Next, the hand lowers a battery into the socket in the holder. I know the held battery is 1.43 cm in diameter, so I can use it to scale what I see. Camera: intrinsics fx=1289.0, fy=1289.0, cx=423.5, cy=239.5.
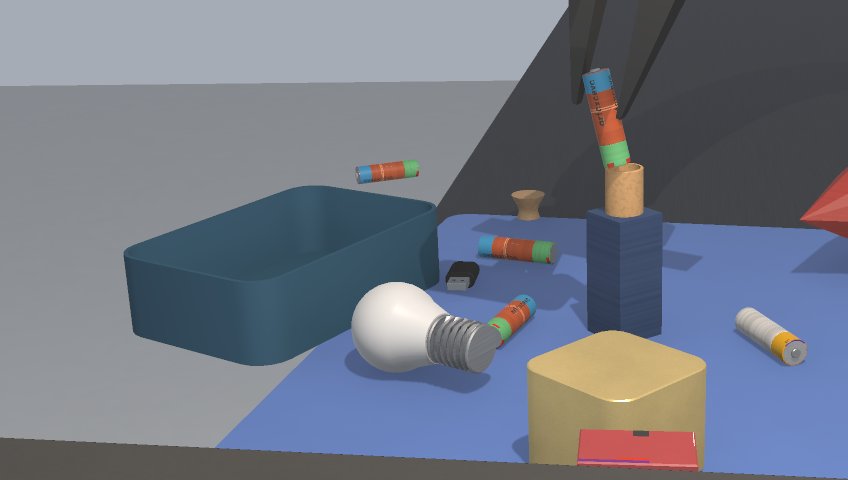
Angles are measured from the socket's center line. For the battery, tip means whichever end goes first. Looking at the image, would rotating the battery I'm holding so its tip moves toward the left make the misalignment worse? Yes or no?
No
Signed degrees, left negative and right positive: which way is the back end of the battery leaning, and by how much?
-13°
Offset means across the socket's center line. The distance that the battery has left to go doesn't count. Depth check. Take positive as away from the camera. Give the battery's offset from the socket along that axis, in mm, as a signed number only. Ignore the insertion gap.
-7.2
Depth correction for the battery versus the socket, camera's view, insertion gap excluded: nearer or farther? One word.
farther
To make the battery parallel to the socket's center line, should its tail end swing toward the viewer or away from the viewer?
toward
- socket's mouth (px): (624, 167)
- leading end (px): (617, 164)
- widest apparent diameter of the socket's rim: 33 px
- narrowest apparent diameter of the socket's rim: 8 px
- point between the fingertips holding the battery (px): (598, 110)
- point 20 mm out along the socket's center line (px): (624, 130)
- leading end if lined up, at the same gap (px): (624, 161)
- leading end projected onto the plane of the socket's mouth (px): (617, 170)
